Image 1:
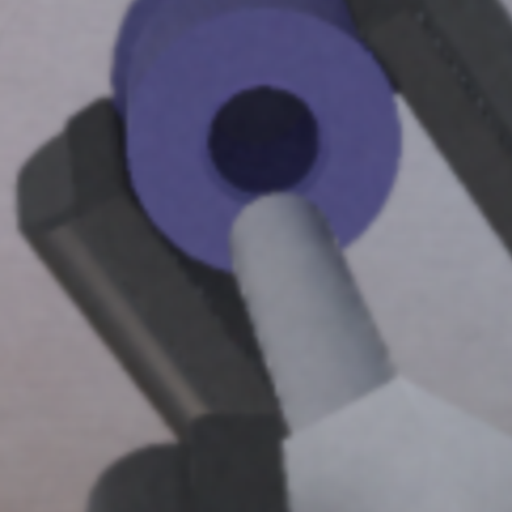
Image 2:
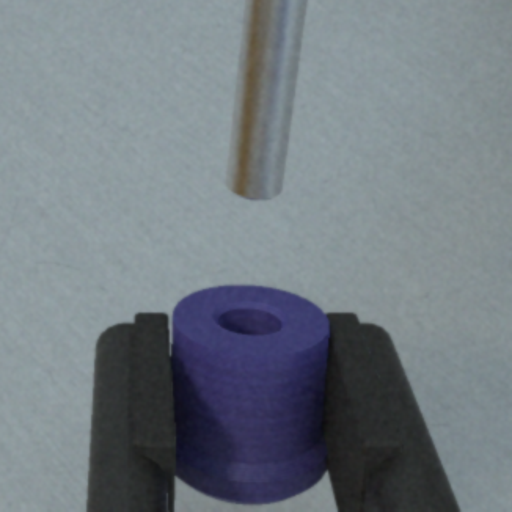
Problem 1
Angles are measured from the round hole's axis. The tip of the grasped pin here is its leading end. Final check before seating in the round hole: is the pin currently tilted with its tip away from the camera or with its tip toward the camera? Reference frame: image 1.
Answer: It is tilted with its tip 5° toward the camera.
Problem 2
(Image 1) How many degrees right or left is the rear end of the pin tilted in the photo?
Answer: 5° right.
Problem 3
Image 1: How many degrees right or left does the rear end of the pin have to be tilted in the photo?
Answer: 5° left.
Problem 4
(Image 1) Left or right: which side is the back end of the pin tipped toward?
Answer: Right
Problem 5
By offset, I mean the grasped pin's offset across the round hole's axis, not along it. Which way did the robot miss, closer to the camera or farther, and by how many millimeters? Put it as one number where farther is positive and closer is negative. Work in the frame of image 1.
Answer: +1 mm
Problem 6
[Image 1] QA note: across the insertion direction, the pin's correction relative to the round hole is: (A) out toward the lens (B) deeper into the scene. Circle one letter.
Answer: A
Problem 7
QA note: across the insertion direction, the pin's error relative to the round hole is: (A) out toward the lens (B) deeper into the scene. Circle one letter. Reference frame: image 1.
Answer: B
